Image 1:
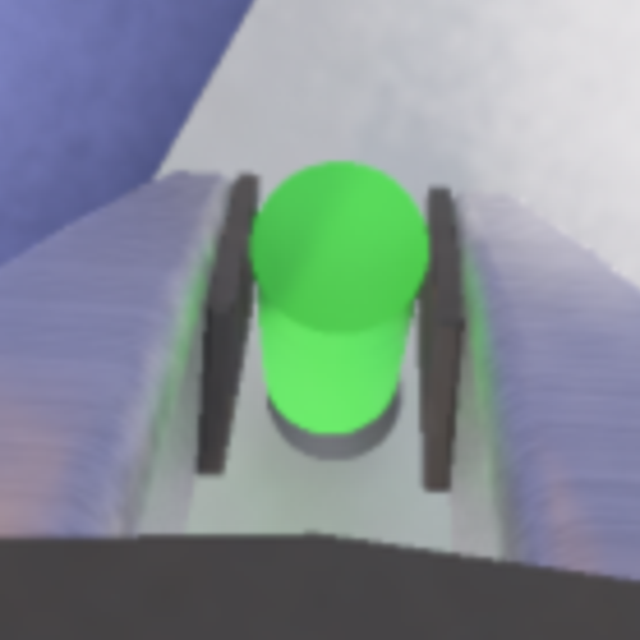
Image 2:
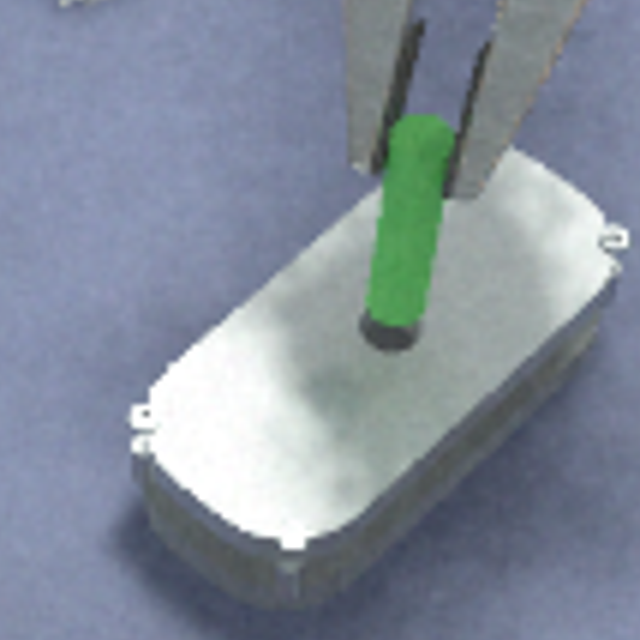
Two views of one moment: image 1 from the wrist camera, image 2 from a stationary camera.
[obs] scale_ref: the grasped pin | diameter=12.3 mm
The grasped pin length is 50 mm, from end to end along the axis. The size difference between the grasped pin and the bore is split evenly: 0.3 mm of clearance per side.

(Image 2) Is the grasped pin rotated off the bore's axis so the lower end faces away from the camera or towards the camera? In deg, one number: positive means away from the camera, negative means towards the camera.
-3
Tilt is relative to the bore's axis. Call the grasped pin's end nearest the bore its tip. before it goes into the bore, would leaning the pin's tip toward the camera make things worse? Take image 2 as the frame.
yes
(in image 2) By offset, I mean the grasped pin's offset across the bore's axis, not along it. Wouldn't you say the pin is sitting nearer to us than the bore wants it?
Yes
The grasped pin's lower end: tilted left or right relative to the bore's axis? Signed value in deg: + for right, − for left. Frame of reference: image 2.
-1
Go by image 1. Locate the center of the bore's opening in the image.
(334, 393)
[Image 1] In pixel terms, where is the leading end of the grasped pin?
(331, 365)
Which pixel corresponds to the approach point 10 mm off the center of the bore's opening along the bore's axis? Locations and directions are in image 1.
(337, 370)
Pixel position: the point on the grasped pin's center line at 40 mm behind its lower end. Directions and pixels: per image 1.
(337, 275)
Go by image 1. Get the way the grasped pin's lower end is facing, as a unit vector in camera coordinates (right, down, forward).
[-0.04, 0.29, 0.96]
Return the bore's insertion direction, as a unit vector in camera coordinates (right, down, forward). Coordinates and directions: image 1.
[-0.04, 0.34, 0.94]
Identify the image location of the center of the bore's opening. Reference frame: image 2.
(390, 326)
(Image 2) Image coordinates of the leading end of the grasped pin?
(396, 302)
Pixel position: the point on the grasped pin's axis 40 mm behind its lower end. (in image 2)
(417, 171)
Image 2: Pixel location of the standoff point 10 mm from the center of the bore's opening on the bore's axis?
(394, 297)
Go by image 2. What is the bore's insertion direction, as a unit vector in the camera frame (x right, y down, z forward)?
[0.00, 0.56, 0.83]
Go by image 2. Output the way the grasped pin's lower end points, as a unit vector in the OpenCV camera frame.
[-0.02, 0.60, 0.80]
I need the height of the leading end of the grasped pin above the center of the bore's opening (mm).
9.2 mm
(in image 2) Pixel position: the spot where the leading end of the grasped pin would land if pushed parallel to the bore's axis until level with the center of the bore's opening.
(392, 329)
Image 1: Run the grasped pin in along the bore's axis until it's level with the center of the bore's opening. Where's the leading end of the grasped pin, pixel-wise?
(329, 386)
